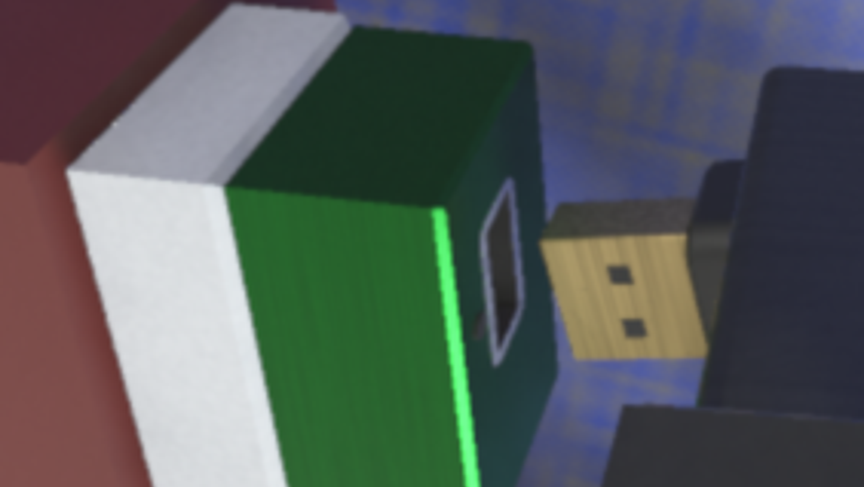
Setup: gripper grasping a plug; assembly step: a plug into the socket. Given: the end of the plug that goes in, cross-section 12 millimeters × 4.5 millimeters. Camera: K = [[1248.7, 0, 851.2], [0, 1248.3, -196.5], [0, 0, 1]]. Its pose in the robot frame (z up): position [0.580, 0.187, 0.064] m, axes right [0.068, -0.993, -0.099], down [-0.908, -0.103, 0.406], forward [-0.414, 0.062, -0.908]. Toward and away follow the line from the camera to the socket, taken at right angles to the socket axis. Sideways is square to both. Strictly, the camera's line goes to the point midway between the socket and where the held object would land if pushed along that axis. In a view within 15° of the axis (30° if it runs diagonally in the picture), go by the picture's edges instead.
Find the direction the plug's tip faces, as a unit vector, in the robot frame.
[-0.21, 0.98, -0.01]

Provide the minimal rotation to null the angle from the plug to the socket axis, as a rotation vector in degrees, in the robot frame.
[0, 0, -10]

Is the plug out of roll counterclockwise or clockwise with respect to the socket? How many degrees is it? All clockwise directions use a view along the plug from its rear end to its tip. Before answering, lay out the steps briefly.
Across its tip, its midline runs from [547, 220] to [582, 339]
Matched to the socket, that would run from [546, 221] to [582, 338]
So it's rolled about 1° clockwise
Answer: clockwise, 1 degree

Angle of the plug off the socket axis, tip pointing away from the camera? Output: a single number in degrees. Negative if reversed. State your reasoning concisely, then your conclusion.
If it were straight, the plug would be seen about 76° from end-on
It's seen about 68° from end-on
Its rear end leans 76 - 68 = 8° towards the camera, so its tip points away from the camera
Answer: 8

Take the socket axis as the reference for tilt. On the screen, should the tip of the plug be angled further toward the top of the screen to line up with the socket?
Yes

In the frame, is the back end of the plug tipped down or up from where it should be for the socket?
up

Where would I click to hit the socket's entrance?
[502, 271]

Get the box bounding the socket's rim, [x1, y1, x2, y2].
[484, 187, 519, 356]

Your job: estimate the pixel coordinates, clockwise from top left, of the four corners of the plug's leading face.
[556, 200], [590, 317], [573, 362], [537, 241]

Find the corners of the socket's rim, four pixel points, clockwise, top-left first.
[508, 187], [519, 306], [497, 356], [484, 233]

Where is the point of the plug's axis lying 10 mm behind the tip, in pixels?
[689, 277]

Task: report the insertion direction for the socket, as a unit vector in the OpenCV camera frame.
[-0.99, -0.08, 0.07]

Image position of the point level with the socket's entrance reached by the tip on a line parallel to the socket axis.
[501, 274]

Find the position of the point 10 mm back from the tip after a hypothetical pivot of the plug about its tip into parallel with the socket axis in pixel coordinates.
[691, 295]
